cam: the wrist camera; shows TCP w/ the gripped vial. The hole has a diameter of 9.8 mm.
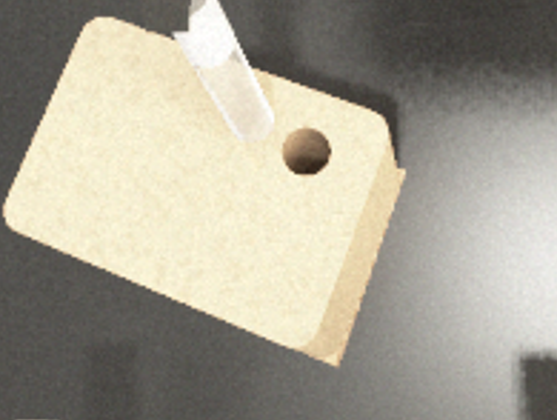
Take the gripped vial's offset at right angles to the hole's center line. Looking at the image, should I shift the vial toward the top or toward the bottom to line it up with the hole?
Shift it toward the bottom of the image.
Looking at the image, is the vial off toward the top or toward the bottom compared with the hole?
It's off toward the top of the image.
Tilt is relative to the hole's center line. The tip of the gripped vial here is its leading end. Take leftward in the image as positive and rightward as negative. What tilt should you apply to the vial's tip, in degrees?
3°
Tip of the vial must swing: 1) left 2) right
1
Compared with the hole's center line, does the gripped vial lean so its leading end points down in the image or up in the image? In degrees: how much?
Down, 9°
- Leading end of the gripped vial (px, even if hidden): (253, 123)
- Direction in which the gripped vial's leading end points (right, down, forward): [0.23, 0.46, 0.86]
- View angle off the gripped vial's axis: 24°
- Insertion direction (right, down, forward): [0.18, 0.32, 0.93]
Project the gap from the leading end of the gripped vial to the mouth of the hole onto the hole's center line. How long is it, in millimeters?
Hard to tell from nearly end-on: probably 0 to 20 mm. A look from the side would settle it.
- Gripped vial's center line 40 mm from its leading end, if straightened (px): (218, 72)
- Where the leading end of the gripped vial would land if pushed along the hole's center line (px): (253, 124)
